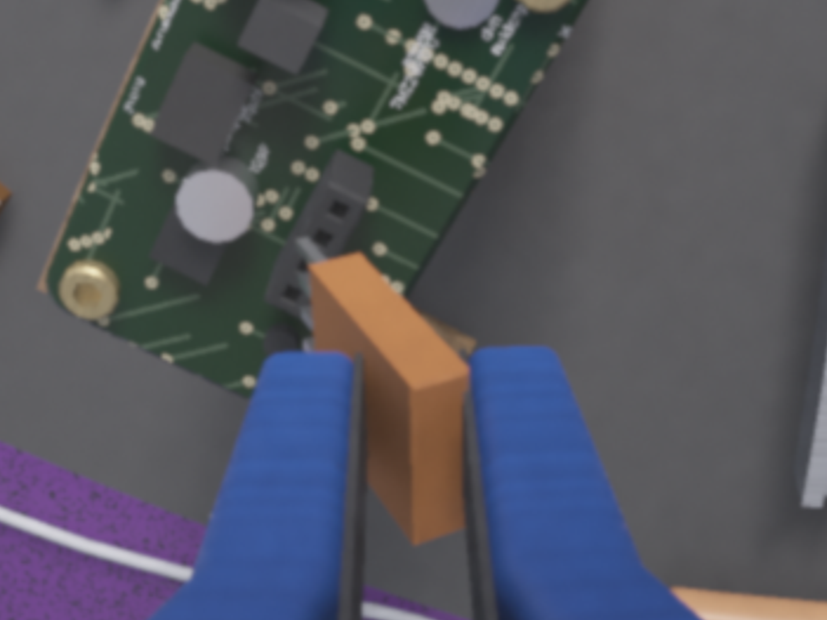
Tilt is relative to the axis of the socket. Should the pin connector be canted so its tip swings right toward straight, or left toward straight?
Right
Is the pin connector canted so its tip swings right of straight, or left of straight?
Left
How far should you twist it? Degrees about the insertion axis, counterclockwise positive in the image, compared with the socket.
-30
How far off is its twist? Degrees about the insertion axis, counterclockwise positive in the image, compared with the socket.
+30
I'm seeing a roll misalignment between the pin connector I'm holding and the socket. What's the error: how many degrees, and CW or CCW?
30° CCW
